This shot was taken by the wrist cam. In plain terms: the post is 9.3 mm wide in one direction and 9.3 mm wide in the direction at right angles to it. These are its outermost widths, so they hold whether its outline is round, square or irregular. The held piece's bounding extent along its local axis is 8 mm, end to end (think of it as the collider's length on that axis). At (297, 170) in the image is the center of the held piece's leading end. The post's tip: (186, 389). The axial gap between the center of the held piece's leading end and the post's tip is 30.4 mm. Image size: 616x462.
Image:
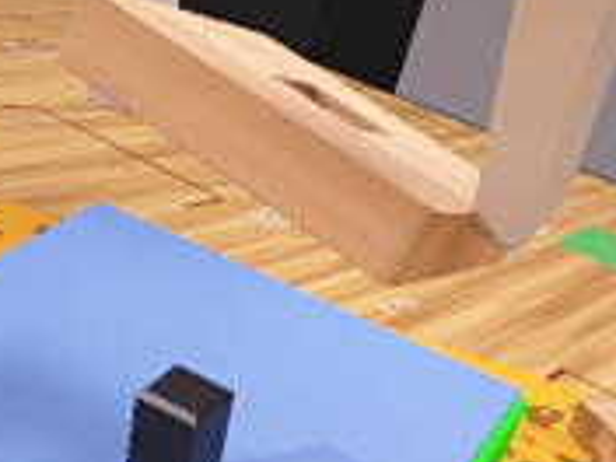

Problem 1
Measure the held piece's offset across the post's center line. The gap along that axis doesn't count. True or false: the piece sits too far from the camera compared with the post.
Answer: True
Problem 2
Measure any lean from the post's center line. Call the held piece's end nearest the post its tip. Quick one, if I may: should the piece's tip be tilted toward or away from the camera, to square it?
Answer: Away
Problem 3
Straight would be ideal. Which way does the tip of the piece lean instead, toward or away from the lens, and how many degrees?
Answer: Toward the lens, 13°
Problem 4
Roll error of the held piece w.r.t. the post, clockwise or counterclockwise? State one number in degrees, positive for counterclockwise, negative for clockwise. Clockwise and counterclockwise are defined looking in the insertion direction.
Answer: -3
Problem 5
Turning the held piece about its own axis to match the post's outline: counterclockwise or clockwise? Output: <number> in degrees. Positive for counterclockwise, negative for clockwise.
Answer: 3
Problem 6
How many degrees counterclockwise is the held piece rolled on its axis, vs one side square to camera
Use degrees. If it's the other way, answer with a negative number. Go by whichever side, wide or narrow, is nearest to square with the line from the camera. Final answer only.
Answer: -21
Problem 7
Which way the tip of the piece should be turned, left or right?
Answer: It should be turned to the right.
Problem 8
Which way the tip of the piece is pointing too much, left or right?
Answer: It points too much to the left.
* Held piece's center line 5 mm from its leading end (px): (321, 128)
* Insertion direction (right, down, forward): [-0.13, 0.75, 0.65]
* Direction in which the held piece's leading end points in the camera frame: [-0.44, 0.77, 0.46]
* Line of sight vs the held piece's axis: 79 degrees
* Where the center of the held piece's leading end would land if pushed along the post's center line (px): (249, 389)
